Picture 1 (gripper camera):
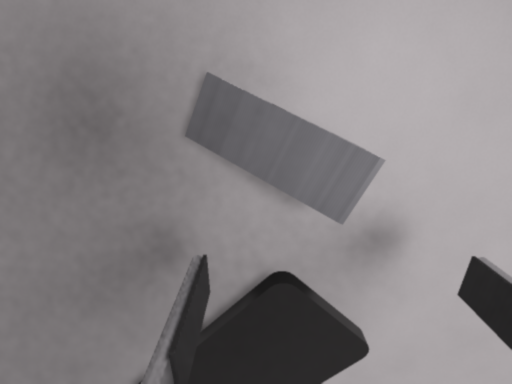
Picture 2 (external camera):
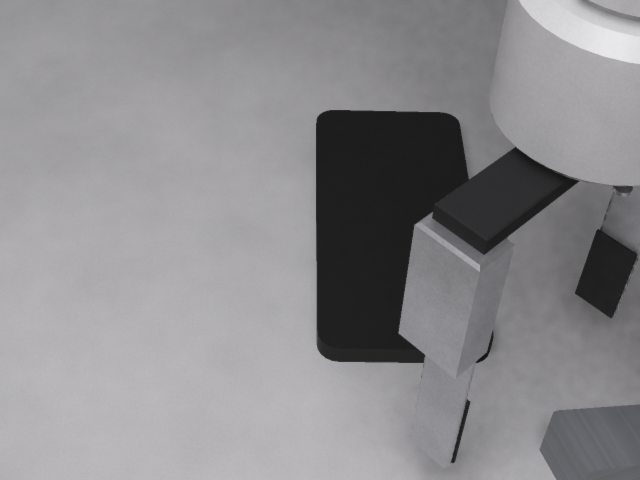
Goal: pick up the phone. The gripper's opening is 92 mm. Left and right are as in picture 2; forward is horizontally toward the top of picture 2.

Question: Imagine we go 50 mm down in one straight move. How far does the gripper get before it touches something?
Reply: About 31 mm
